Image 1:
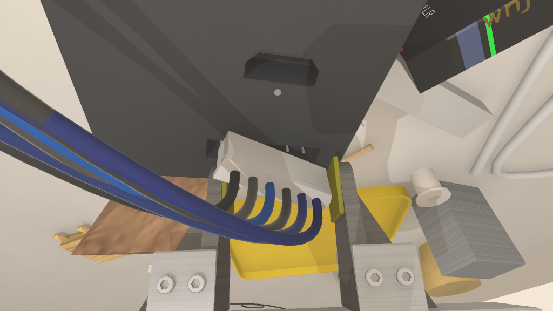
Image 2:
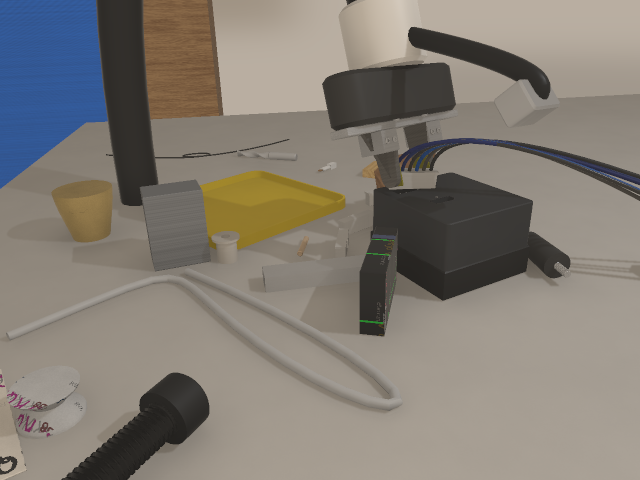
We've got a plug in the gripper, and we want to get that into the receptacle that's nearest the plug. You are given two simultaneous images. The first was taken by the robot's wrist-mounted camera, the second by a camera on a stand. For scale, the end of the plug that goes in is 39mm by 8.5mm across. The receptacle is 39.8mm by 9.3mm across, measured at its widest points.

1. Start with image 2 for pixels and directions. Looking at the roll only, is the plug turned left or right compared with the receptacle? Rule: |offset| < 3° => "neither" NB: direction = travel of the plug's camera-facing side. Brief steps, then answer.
Across its leading end, its midline runs from (387, 187) to (433, 186)
Matched to the receptacle, that would run from (391, 191) to (429, 182)
So it's rolled about 20° left
So: Left
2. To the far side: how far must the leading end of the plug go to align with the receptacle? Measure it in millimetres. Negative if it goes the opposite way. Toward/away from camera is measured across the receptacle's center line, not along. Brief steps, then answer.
Image 2: leading end at (410, 186), receptacle at (415, 188)
Image 1: leading end at (274, 158), receptacle at (263, 152)
Let g be the gap along the axis, d the offset away from image 2's camera, and s the offset to the right in image 2
s ≈ -3.6 mm
In image 2 it looks 1.0 mm out along the axis: 0.95 g + 0.32 d = 1.0
In image 1 it looks 3.8 mm across the axis (right is positive): -0.76 d - 0.64 s = 3.8
Solving: g = 1.7 mm, d = -2.0 mm
So: 2.0
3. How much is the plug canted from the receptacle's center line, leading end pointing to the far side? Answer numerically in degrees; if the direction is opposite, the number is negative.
6
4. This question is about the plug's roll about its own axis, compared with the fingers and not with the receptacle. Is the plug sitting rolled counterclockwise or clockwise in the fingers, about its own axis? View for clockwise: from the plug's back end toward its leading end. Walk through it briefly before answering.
Across its leading end, its midline runs from (387, 187) to (433, 186)
Square in the fingers, that would run from (394, 192) to (425, 181)
So it's rolled about 31° clockwise
So: Clockwise
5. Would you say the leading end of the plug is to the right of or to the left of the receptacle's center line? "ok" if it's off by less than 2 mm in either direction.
Left
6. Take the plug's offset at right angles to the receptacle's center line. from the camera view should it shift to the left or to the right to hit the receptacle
to the right
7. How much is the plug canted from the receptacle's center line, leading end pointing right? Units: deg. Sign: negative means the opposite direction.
-5
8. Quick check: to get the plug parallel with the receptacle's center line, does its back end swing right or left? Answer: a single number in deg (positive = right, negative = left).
-5
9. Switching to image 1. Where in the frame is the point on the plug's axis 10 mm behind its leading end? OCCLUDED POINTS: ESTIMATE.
(276, 178)
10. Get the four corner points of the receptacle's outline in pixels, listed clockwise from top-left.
(206, 139), (320, 148), (313, 164), (206, 157)
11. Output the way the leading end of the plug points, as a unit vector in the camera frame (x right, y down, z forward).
[-0.08, -0.66, 0.75]
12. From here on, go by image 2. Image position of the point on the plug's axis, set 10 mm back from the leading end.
(412, 175)
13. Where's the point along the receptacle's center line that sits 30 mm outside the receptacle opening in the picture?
(416, 152)
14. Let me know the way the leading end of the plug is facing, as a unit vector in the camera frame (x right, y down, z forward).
[-0.05, 0.86, 0.51]
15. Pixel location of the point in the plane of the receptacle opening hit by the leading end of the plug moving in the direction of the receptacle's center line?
(410, 188)
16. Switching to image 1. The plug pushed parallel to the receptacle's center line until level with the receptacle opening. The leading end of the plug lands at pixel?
(274, 154)
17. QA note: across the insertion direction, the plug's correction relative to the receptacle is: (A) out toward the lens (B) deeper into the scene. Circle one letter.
A
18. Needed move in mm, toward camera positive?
1.6 mm
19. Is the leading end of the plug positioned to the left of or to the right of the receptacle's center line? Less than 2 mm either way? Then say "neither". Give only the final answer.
Right
